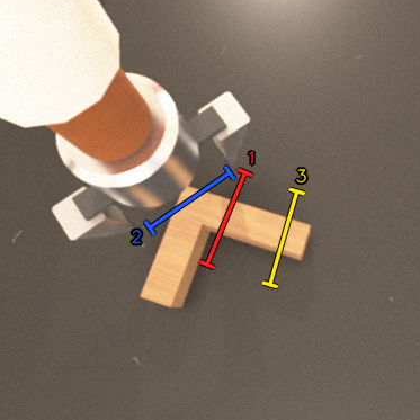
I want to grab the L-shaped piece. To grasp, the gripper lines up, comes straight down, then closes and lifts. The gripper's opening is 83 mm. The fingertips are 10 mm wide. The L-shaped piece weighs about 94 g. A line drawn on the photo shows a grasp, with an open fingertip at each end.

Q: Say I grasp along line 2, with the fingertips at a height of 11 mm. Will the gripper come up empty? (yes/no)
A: yes
